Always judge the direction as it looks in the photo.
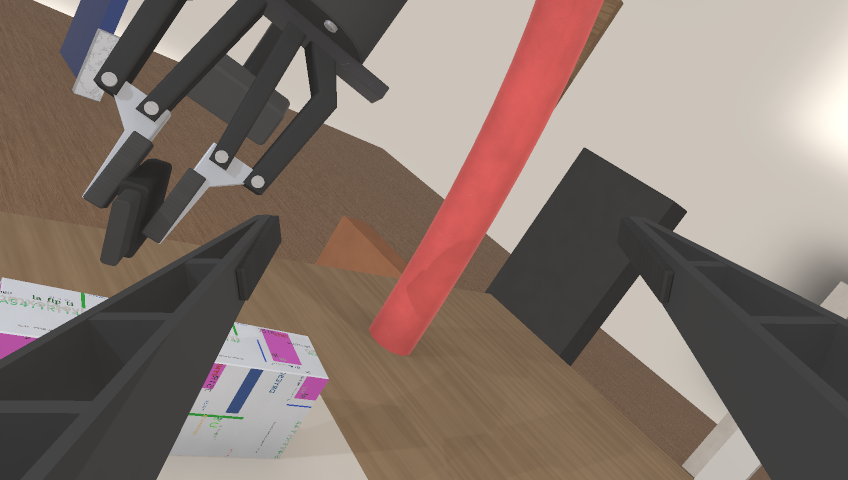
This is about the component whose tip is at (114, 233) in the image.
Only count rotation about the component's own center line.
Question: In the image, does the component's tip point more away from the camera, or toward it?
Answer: Toward
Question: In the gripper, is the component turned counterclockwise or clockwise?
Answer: Counterclockwise
